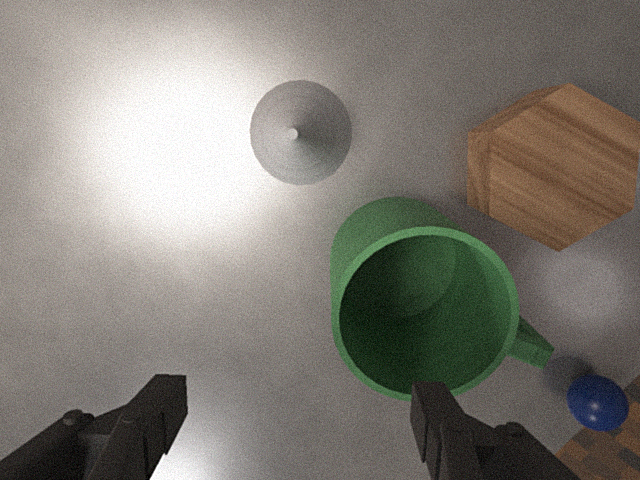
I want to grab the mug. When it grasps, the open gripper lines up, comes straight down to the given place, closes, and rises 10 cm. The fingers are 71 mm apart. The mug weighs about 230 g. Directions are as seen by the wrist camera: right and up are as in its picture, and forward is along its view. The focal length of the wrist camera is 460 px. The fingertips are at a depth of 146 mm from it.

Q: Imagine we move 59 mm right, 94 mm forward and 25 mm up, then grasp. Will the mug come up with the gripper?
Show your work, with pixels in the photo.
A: Open fingertips: (352, 287) and (489, 290)
Their height above the table: 52 mm
Way in: a finger hits the mug at (340, 330).
Answer: No.

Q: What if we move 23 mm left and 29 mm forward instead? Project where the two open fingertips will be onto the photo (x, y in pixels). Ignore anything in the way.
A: (149, 368) and (335, 374)

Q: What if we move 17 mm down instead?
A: (187, 447) and (410, 453)

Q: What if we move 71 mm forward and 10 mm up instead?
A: (230, 323) and (381, 327)

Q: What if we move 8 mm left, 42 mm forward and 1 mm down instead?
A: (197, 362) and (371, 366)
